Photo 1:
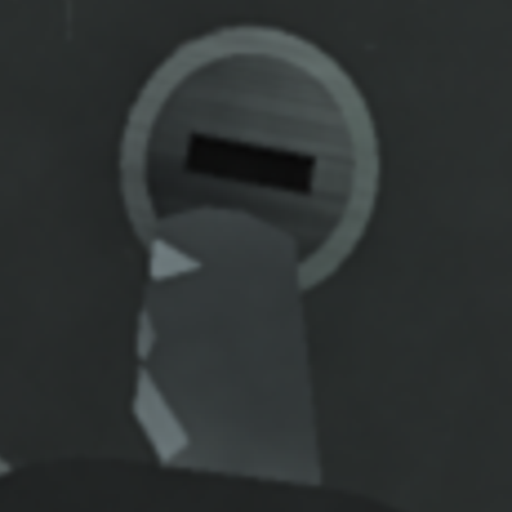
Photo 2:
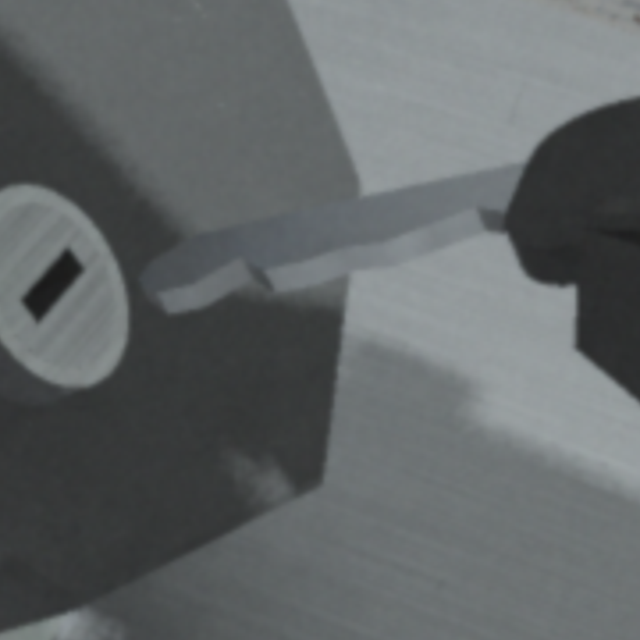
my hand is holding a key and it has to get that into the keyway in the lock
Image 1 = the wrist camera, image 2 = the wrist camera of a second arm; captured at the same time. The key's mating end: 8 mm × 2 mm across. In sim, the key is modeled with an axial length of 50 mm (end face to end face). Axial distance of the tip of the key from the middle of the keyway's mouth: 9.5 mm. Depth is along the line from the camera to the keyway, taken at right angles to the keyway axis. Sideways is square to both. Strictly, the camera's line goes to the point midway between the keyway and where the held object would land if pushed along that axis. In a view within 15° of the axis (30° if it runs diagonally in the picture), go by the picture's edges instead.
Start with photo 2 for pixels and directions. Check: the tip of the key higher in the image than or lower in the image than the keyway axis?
lower
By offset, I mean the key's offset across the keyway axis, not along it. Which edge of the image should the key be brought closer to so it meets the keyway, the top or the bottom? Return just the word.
top
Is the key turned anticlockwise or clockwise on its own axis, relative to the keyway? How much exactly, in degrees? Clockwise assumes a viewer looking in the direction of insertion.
anticlockwise, 3.7°
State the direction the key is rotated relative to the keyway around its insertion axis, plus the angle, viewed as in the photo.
counterclockwise, 3.7°
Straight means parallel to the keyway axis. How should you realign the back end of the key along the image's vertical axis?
Tilt it up
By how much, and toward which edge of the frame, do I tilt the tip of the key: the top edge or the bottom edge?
9.3° toward the bottom edge
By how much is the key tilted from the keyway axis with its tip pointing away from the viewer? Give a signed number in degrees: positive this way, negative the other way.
-2.4
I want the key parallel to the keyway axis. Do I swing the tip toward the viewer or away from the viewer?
away
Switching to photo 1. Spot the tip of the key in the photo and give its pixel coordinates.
(223, 226)
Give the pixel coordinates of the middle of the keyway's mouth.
(250, 163)
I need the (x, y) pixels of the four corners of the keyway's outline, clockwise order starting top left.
(190, 131), (316, 156), (309, 195), (183, 170)
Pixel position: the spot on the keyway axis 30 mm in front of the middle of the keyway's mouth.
(279, 252)
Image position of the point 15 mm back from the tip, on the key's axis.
(220, 335)
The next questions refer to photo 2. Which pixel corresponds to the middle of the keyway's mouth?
(53, 284)
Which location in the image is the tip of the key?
(150, 281)
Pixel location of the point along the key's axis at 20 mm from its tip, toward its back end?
(383, 230)
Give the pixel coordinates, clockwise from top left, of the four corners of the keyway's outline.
(67, 245), (85, 269), (37, 325), (19, 300)
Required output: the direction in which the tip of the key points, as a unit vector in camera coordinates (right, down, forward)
[-0.79, 0.06, 0.60]
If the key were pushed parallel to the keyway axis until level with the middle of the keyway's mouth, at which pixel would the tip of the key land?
(63, 320)
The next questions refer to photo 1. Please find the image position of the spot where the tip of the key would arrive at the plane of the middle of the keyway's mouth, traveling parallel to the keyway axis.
(219, 201)
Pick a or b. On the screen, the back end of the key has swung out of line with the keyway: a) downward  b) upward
a
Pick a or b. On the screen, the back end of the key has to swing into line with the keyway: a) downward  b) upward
b
